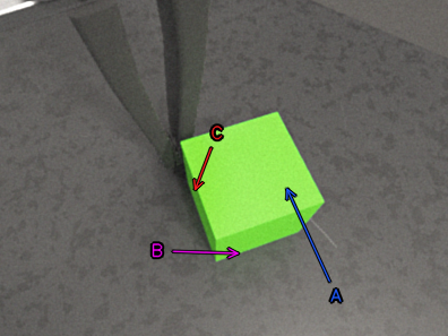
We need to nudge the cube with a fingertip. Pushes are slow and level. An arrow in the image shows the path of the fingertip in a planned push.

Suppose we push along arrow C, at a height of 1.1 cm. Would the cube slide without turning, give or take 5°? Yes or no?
No
